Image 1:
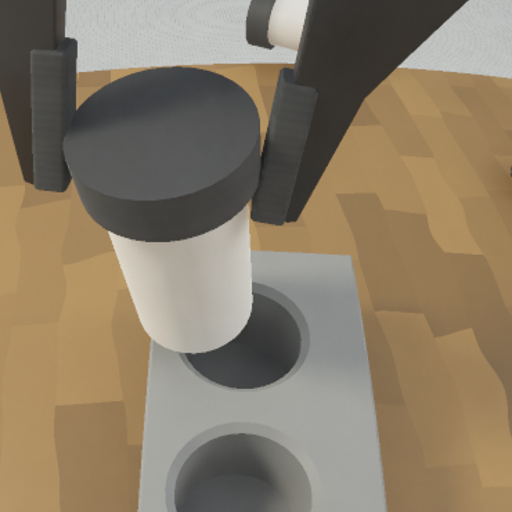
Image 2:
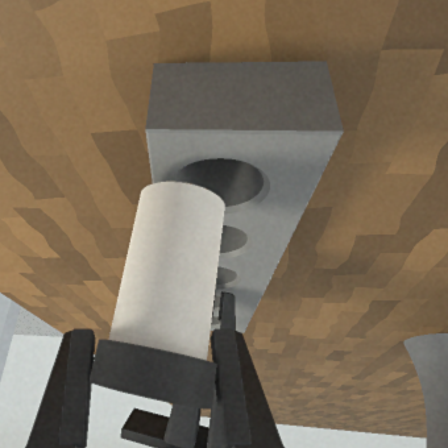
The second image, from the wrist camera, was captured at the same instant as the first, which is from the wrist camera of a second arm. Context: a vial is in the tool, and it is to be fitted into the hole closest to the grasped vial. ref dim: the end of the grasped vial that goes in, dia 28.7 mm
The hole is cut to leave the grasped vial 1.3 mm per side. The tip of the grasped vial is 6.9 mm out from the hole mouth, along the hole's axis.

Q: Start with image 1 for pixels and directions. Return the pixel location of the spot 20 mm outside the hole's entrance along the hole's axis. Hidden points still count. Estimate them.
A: (248, 281)

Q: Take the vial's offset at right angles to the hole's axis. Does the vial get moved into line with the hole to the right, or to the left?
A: right

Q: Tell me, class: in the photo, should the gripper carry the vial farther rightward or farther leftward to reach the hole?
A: It should carry it farther rightward.

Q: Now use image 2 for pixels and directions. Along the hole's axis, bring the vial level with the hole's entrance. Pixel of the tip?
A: (183, 182)

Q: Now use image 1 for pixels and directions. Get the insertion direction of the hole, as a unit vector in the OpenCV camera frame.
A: [-0.01, 0.53, 0.85]

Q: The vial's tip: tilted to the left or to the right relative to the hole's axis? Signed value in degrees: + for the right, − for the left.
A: 5.9

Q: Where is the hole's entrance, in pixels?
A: (242, 332)

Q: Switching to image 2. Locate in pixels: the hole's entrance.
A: (218, 189)

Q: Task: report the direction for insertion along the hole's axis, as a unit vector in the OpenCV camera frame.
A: [0.10, -0.83, 0.55]

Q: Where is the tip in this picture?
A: (182, 199)

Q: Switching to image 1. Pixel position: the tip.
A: (195, 303)

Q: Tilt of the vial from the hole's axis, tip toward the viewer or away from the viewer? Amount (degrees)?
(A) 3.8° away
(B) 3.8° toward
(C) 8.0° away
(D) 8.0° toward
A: C

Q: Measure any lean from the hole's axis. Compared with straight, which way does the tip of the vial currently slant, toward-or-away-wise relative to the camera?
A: Away from the camera

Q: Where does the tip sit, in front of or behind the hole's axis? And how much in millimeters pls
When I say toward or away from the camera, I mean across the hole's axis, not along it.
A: behind, 3 mm

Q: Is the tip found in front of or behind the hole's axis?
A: behind

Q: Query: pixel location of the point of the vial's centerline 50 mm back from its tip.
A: (167, 165)

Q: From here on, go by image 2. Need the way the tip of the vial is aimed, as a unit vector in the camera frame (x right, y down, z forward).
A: [0.19, -0.89, 0.41]

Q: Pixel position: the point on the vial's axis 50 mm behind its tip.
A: (156, 355)

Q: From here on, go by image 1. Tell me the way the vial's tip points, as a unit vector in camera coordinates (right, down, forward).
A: [0.10, 0.42, 0.90]

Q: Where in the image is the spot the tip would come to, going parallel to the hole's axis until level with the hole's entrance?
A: (194, 320)

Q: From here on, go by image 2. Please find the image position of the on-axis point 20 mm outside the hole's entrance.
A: (218, 240)
